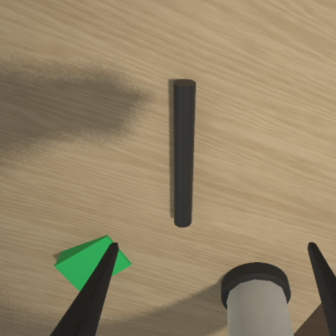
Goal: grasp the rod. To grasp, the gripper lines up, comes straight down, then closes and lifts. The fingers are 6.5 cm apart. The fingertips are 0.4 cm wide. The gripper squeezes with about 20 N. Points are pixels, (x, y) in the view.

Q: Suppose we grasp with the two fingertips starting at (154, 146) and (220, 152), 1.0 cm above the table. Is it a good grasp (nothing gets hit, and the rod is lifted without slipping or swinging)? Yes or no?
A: Yes
